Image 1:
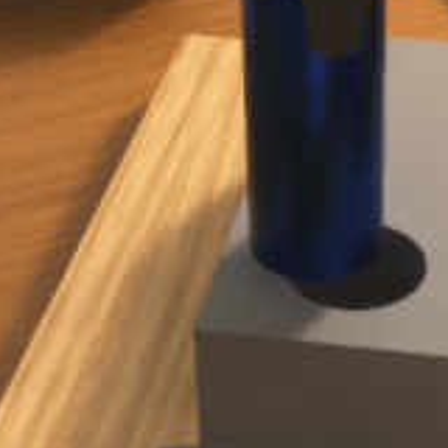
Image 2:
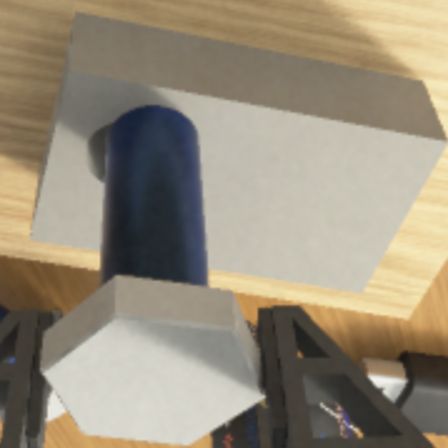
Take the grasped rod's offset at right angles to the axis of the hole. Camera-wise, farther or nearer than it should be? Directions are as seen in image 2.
Nearer

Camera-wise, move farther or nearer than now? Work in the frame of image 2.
Farther

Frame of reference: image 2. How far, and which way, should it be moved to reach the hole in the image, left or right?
3.9 mm left
